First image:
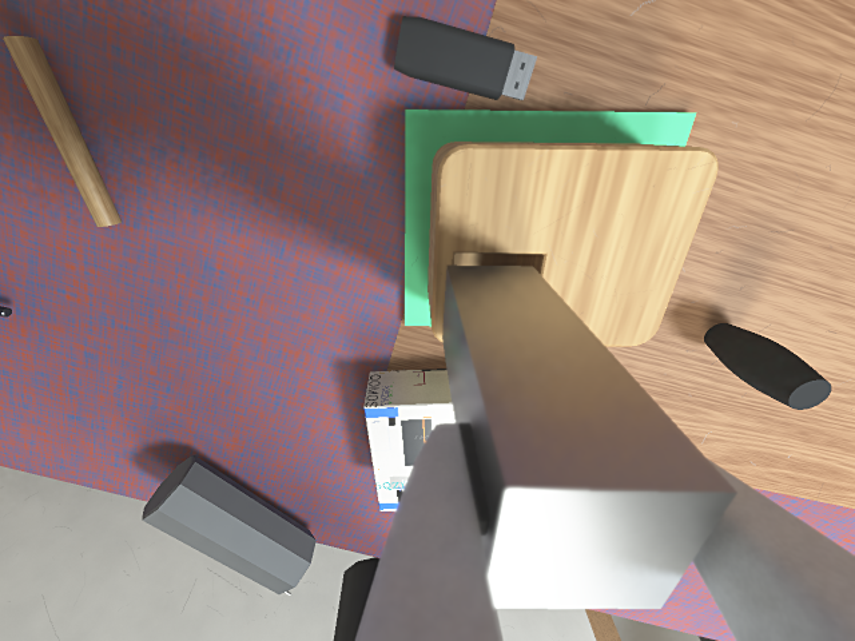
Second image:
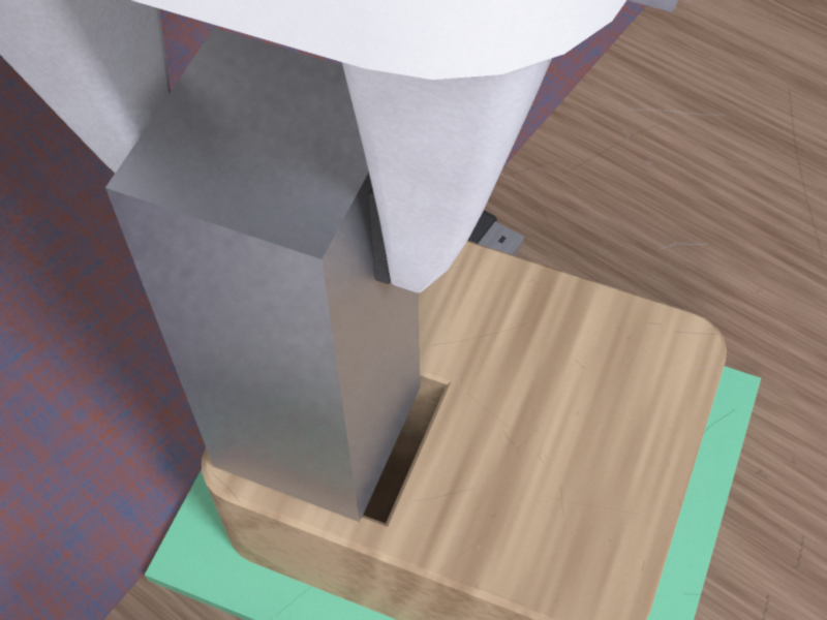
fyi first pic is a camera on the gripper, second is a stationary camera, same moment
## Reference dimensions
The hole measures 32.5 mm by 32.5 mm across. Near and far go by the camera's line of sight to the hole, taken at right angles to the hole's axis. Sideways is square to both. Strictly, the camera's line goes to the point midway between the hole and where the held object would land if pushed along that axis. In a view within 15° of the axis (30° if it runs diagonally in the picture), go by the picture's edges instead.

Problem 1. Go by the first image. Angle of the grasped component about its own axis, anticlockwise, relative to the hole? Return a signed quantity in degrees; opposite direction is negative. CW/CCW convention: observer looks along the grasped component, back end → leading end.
0.0
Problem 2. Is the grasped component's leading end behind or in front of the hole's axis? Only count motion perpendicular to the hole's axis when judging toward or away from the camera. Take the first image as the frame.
behind
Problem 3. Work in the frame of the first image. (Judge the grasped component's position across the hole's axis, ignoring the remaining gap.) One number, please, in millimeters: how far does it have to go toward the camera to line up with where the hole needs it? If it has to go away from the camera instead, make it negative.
+1 mm
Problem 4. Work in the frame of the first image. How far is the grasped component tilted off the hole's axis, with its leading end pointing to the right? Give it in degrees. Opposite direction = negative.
0.0
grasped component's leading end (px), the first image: [485, 304]
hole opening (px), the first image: [494, 295]
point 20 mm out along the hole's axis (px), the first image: [507, 320]
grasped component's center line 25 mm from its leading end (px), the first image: [500, 339]
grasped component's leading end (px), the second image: [318, 426]
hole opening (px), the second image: [342, 423]
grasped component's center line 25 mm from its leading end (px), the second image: [307, 365]
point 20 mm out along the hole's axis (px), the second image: [335, 375]
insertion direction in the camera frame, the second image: [0.01, 0.53, 0.85]
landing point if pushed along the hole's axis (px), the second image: [319, 430]
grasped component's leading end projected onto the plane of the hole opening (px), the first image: [484, 302]
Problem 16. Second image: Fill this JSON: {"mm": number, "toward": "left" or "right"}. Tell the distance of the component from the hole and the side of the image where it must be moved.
{"mm": 5, "toward": "right"}
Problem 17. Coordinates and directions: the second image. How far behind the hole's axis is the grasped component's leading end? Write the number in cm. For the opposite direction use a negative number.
-0.1
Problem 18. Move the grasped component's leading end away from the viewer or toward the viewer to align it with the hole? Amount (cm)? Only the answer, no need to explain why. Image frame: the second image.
0.1 cm away
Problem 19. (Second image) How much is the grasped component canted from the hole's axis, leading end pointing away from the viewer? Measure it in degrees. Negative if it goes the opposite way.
0.1
